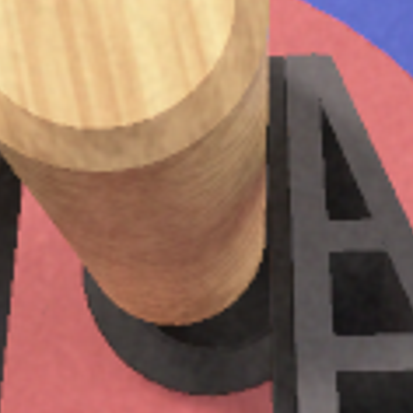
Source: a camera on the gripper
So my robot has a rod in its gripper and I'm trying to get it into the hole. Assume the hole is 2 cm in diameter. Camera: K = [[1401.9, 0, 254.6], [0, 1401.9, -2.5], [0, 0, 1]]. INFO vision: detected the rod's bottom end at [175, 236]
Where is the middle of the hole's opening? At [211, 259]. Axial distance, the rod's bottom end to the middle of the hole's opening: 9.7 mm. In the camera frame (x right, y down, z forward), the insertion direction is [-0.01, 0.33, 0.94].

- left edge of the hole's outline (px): [126, 259]
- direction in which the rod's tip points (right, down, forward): [0.00, 0.34, 0.94]
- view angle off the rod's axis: 11 degrees
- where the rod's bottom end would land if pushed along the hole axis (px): [179, 250]
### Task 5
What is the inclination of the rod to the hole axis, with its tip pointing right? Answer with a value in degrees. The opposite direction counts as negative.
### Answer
1
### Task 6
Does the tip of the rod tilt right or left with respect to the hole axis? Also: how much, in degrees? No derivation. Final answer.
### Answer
right, 1 degree
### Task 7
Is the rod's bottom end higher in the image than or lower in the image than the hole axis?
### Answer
higher
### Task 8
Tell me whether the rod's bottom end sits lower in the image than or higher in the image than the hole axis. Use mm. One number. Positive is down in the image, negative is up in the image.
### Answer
-1.1
